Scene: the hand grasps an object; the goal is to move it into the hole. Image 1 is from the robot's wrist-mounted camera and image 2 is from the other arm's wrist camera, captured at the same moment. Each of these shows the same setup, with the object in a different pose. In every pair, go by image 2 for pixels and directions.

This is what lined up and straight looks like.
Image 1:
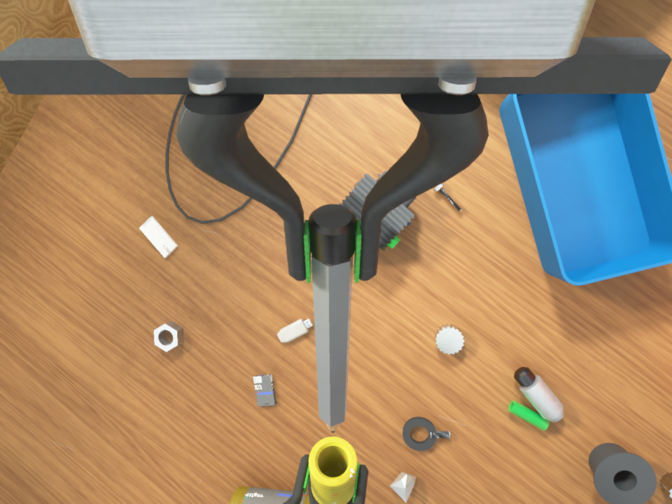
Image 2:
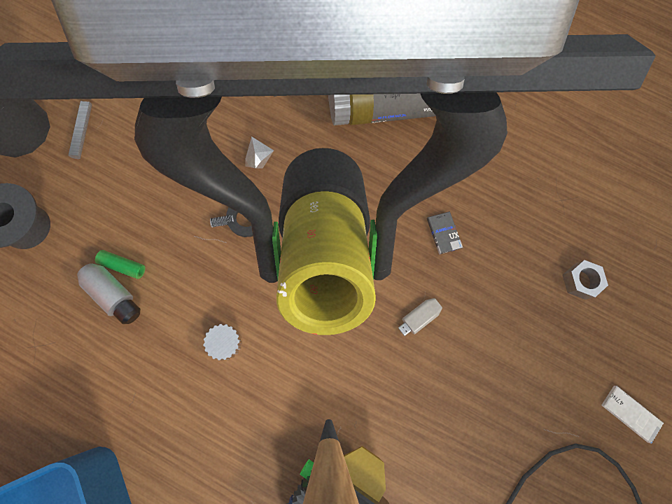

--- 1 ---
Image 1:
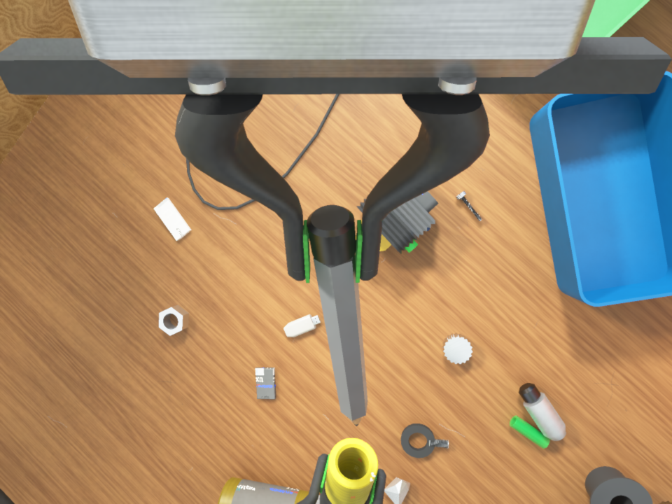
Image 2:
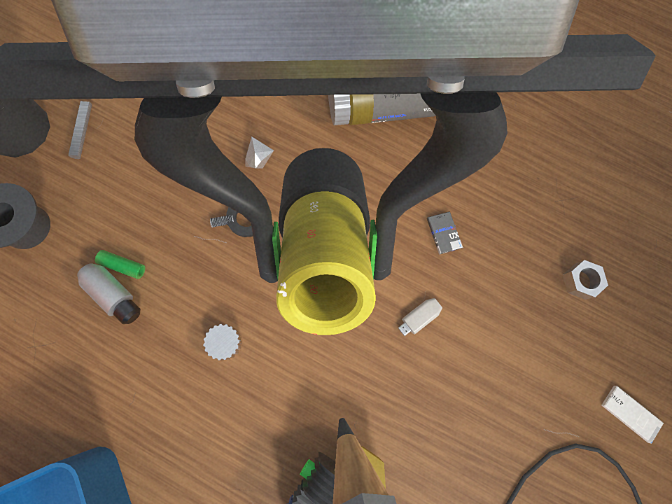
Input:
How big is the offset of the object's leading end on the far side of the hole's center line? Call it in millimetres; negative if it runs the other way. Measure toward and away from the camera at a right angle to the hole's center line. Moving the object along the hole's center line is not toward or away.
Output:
+4.2
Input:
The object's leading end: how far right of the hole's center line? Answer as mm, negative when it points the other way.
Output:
+2.1
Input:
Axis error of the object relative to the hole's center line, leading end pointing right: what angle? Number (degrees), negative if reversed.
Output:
-8.8
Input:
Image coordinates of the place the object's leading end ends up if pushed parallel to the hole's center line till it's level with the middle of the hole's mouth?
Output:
(336, 316)

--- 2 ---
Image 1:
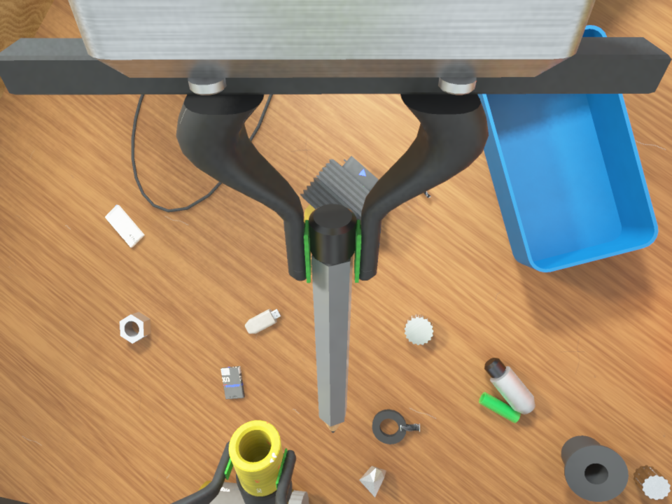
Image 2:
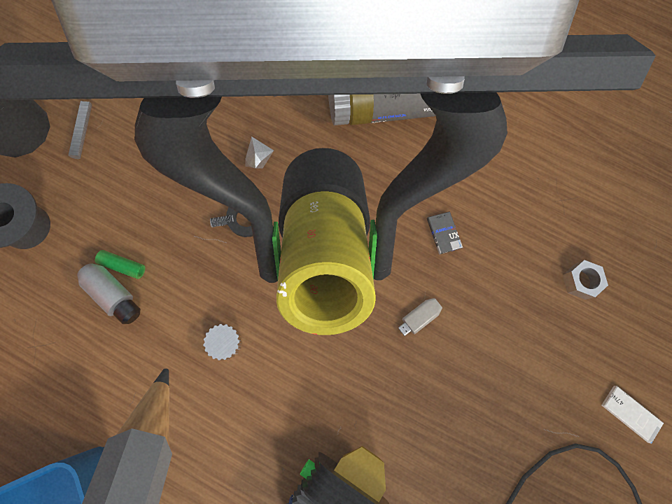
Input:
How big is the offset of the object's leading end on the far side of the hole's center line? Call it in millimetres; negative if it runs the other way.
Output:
+11.8
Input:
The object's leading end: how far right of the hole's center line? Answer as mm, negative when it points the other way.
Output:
-28.2
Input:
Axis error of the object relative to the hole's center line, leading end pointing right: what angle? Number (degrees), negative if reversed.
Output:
0.0
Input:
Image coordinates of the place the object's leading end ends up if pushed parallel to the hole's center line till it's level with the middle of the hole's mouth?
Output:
(181, 323)

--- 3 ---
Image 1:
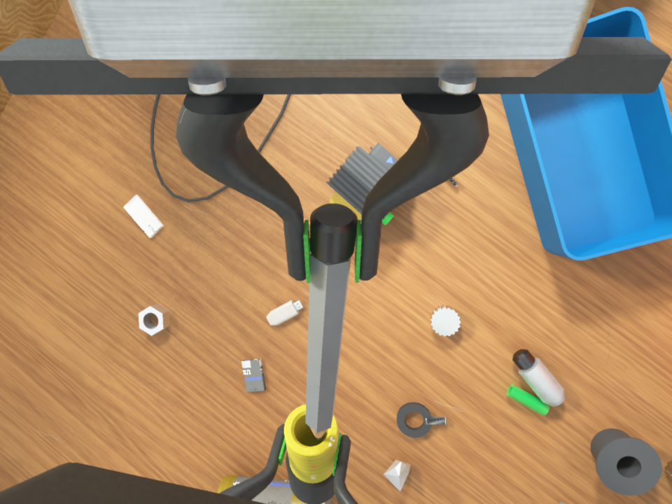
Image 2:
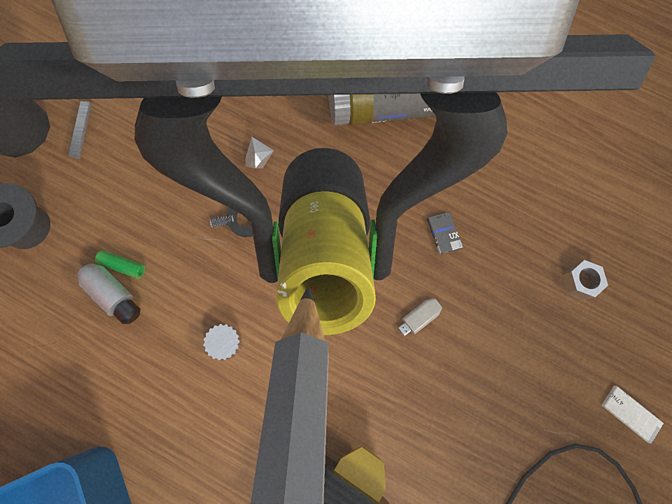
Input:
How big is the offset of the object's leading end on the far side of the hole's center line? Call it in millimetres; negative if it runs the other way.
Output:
-3.4
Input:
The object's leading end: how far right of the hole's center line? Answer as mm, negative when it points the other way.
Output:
-3.6
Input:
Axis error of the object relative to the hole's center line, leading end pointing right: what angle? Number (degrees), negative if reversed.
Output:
+2.8
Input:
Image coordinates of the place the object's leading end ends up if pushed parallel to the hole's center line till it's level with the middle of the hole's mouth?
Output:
(308, 289)

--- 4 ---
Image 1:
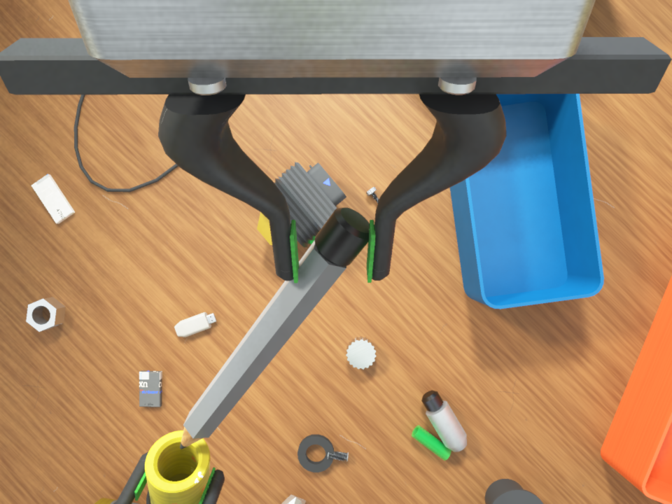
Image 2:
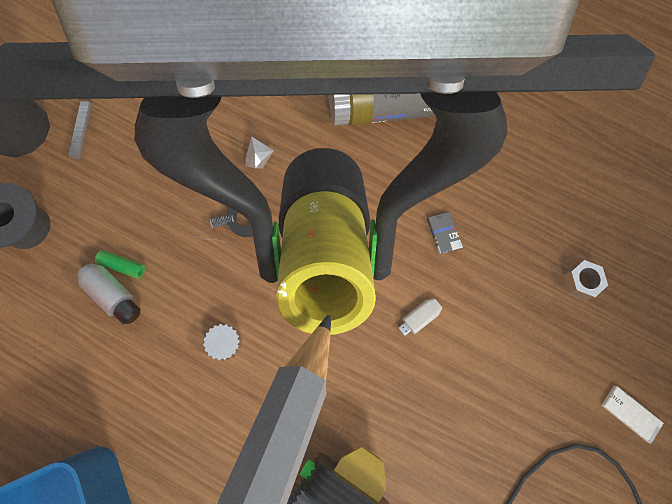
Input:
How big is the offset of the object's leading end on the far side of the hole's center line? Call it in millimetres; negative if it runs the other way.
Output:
+3.7
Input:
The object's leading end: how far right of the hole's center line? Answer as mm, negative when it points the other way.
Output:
+0.6
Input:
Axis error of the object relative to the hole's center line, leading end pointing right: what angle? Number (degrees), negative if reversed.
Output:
+20.0
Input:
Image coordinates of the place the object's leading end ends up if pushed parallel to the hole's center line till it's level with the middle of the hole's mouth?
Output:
(329, 315)
